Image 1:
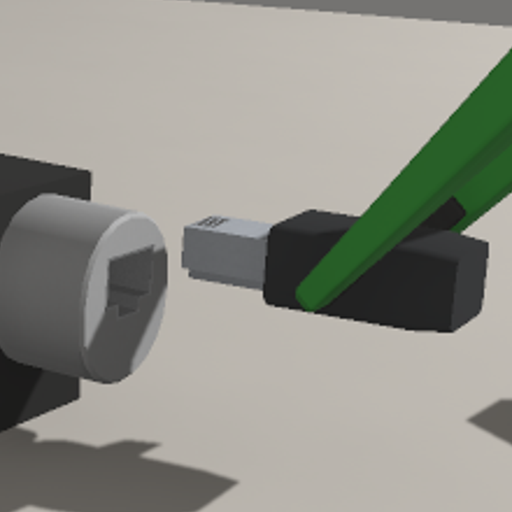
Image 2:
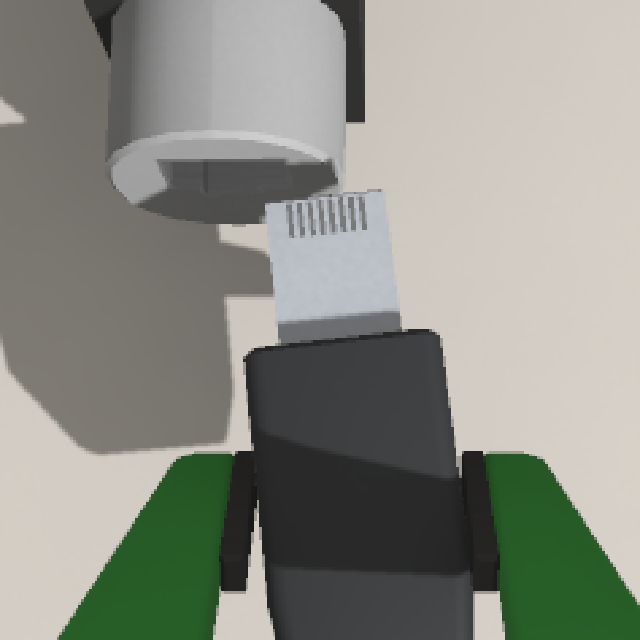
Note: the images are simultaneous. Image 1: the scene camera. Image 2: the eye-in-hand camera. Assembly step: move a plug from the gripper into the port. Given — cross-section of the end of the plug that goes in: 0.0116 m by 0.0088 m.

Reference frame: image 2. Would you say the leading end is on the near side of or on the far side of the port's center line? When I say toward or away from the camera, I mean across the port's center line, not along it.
near side
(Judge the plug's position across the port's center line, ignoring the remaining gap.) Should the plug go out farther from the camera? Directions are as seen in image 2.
Yes
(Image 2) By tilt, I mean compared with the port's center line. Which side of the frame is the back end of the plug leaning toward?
Right
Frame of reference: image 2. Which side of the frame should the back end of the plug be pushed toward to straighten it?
Left
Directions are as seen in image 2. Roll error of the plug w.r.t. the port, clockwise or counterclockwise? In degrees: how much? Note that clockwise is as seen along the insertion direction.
clockwise, 1°
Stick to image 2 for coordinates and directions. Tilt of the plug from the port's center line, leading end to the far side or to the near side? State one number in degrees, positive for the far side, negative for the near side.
1
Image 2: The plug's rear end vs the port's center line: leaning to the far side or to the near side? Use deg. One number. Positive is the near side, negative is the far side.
1
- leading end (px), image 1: (197,240)
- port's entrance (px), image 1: (129,277)
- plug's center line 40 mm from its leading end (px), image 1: (441,281)
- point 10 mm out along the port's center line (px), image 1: (185,289)
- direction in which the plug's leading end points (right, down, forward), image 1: [-0.91, -0.17, 0.37]
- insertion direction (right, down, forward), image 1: [-0.86, -0.20, 0.47]
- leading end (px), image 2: (325,206)
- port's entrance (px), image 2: (226,173)
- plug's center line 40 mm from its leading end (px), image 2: (372,616)
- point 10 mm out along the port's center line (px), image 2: (223,266)
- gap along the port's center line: 5.4 mm
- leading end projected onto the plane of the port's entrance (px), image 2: (325,154)
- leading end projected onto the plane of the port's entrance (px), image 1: (167,234)
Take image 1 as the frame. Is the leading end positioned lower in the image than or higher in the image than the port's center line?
higher
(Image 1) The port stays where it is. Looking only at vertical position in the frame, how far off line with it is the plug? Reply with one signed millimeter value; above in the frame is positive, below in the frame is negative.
+7.7 mm
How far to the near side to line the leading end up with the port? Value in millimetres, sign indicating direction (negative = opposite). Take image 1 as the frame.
8.7
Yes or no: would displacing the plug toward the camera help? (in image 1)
Yes
